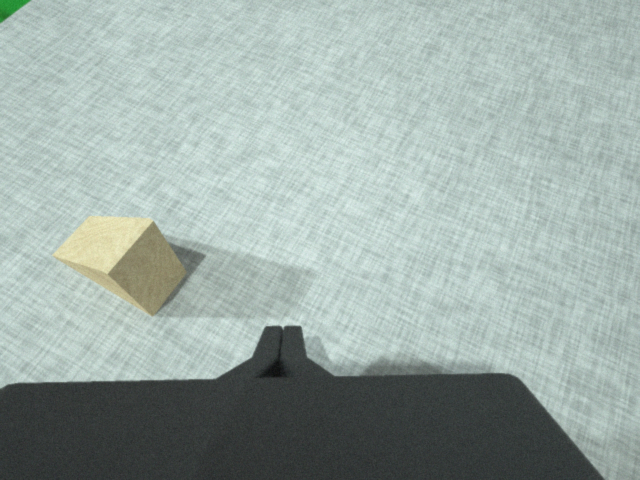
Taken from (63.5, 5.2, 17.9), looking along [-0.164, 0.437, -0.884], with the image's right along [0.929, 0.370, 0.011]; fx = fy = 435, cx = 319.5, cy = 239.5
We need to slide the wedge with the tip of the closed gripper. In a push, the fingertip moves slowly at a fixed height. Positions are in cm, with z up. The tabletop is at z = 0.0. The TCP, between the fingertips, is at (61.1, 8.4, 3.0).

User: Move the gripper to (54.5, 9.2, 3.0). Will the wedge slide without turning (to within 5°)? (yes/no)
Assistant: yes

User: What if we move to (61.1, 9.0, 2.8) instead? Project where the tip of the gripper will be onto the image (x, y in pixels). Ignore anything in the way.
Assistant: (291, 329)

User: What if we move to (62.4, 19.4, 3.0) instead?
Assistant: (409, 129)

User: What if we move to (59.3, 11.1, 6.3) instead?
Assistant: (260, 212)

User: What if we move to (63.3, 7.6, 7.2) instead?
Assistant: (342, 364)

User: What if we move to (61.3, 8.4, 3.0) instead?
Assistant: (289, 347)
